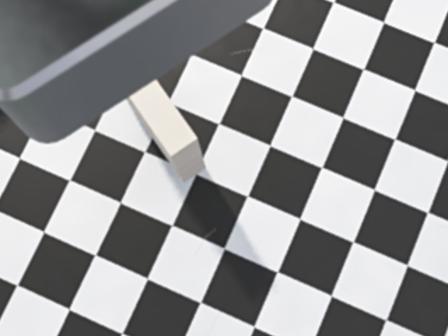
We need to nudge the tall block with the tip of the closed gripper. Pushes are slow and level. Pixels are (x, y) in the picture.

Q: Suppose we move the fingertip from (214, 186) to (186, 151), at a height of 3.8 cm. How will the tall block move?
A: It slides along with almost no turn.
